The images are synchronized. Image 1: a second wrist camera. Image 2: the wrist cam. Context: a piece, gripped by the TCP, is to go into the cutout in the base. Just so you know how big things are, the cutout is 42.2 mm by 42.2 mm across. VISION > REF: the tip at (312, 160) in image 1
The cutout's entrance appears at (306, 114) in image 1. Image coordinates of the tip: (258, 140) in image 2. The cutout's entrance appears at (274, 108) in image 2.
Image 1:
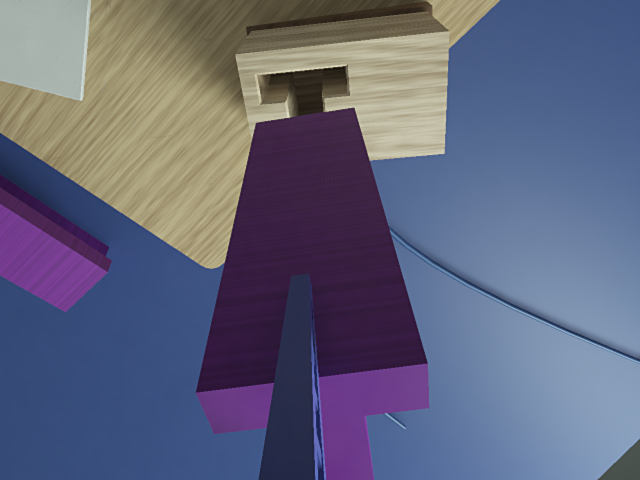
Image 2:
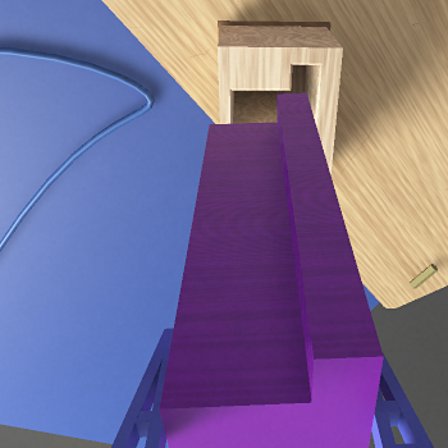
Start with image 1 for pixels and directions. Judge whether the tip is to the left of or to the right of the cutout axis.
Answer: Right
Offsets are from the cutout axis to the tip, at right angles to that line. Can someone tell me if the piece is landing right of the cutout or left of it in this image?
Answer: It's landing right of it.
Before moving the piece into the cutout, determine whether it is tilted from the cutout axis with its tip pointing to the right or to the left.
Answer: Left
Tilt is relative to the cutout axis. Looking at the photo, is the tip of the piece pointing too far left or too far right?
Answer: It's pointing too far left.
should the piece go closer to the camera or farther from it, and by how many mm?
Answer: closer to the camera, 8.0 mm
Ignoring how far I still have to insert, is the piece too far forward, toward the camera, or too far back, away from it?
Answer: It's too far back.
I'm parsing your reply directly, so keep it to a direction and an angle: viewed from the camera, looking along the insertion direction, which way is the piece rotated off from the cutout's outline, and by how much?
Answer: counterclockwise 2°
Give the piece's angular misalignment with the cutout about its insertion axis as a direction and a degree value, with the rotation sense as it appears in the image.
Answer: anticlockwise 2 deg
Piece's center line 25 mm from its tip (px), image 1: (313, 186)
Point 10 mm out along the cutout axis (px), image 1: (305, 121)
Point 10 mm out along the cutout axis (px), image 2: (275, 114)
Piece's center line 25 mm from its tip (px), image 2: (259, 167)
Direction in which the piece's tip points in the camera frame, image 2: [-0.03, -0.55, 0.83]
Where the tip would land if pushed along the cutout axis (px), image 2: (257, 113)
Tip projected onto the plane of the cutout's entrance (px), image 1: (314, 131)
